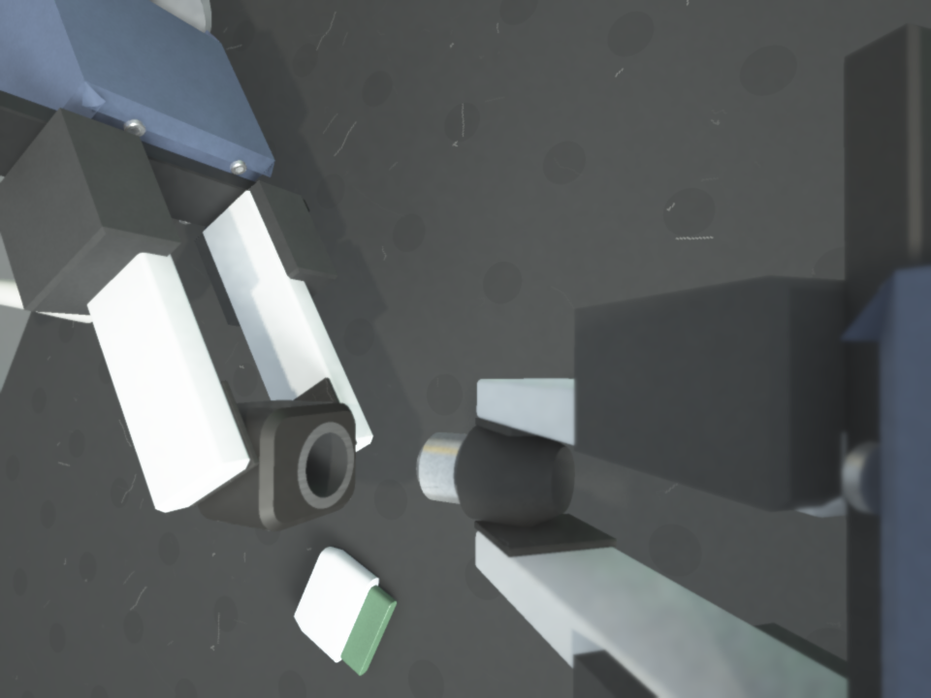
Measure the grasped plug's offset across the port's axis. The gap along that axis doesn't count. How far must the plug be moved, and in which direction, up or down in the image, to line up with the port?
2.5 mm down

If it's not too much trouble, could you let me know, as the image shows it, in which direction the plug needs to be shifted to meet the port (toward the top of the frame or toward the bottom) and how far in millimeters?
Toward the bottom of the frame, 2.5 mm

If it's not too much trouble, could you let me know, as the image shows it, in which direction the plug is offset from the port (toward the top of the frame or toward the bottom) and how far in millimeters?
Toward the top of the frame, 2.5 mm

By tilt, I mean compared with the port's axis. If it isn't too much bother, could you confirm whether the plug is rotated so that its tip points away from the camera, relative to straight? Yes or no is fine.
Yes

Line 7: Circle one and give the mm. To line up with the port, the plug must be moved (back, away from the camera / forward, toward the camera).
Forward, toward the camera, 5.4 mm

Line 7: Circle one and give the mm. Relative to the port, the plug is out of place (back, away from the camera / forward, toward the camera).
Back, away from the camera, 5.4 mm

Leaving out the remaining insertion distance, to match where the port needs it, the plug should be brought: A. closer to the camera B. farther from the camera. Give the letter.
A
